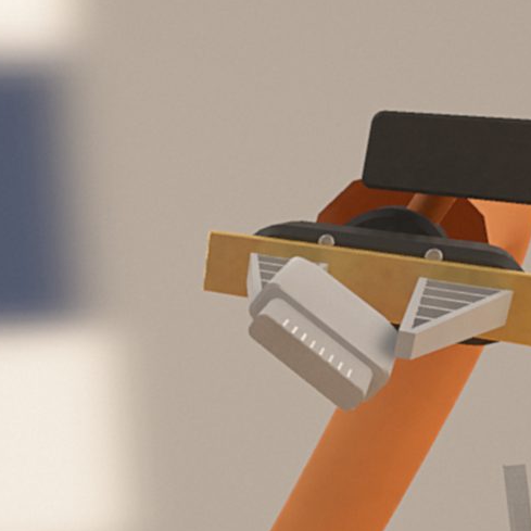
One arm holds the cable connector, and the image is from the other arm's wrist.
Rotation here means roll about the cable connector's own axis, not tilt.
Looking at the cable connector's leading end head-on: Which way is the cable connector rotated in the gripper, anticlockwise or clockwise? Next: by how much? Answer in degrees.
31° clockwise

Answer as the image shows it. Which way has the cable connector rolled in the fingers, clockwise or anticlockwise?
Clockwise
